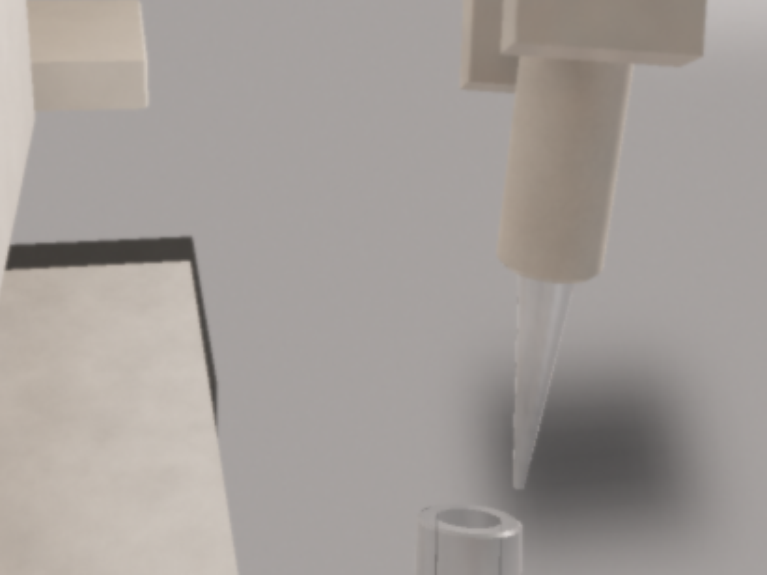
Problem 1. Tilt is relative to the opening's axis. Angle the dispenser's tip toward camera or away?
toward
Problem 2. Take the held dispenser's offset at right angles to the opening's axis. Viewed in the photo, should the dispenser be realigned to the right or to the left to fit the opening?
Left
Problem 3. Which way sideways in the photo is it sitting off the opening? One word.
right
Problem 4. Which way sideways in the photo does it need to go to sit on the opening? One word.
left
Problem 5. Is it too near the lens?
No
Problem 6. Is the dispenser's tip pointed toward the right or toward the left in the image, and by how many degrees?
Toward the left, 6°
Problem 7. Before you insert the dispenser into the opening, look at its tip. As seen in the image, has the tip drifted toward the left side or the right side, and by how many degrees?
The left side, 6 degrees
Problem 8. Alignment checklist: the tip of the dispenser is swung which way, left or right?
left
